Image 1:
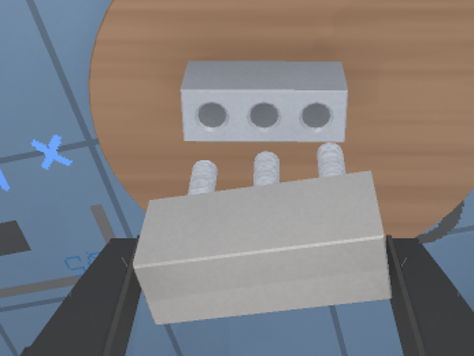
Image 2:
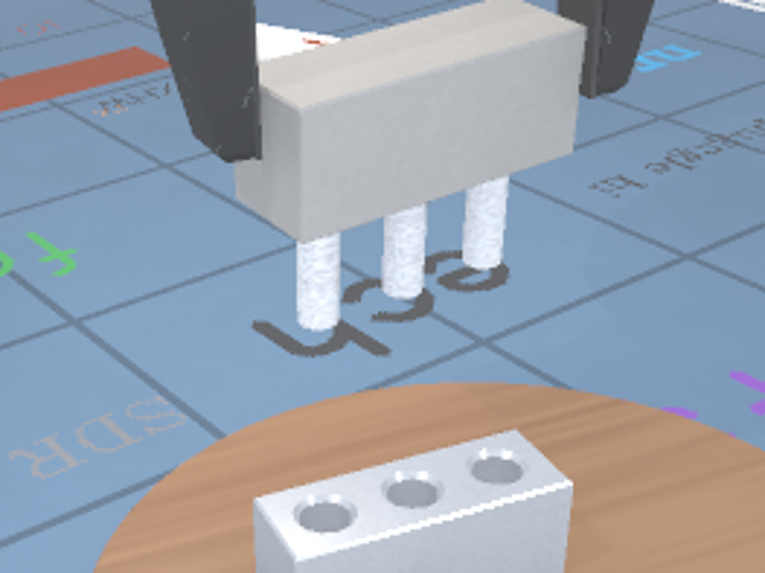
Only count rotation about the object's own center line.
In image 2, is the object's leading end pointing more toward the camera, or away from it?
away

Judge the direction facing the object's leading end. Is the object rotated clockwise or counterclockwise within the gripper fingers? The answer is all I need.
clockwise

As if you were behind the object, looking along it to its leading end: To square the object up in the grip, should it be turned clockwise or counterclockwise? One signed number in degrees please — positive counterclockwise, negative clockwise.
-11

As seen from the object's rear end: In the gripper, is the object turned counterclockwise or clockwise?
counterclockwise
